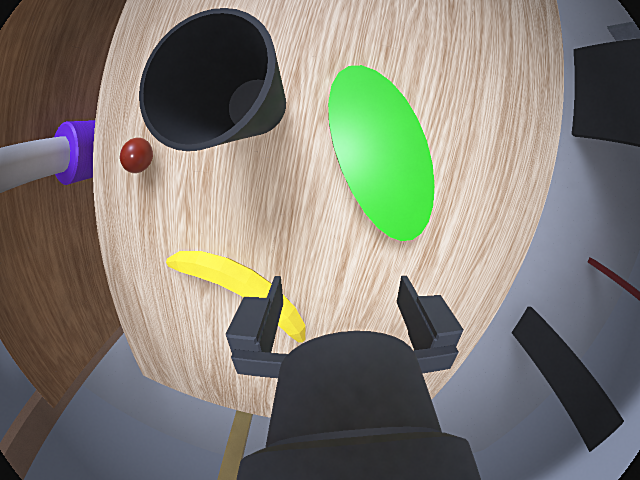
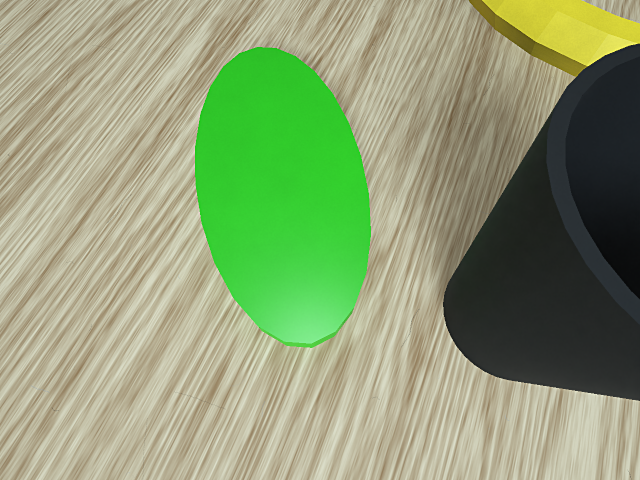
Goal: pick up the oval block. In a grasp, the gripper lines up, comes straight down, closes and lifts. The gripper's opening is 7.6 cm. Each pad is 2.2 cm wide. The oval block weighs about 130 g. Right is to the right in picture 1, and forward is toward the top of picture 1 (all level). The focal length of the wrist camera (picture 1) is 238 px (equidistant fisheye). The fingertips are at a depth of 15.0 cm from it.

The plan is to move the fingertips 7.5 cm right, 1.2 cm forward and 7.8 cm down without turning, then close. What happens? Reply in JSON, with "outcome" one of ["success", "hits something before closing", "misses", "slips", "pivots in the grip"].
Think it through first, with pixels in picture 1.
Open fingertips: (376, 232) and (448, 233)
Their height above the table: 0.8 cm
Way in: a finger hits the oval block at (377, 227).
Answer: {"outcome": "hits something before closing"}

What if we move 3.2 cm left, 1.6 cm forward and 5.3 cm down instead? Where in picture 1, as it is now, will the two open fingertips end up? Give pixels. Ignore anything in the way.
(254, 237) and (345, 237)

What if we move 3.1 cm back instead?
(286, 325) and (391, 324)

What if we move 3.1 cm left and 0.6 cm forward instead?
(236, 279) and (352, 281)

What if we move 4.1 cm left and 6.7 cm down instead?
(251, 247) and (334, 248)
